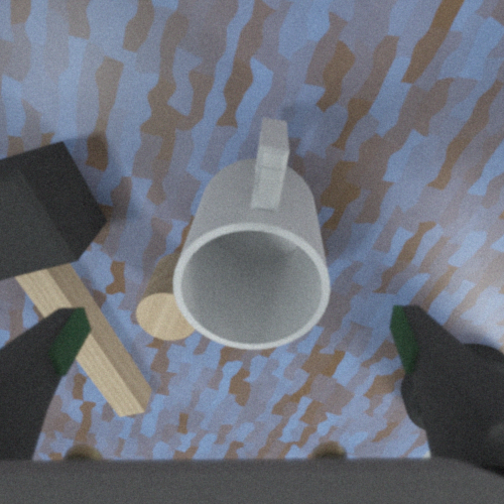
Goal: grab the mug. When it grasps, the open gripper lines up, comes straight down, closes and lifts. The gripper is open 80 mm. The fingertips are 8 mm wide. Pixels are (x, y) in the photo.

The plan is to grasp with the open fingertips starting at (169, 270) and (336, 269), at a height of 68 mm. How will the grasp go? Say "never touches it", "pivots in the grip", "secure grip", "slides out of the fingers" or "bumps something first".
secure grip
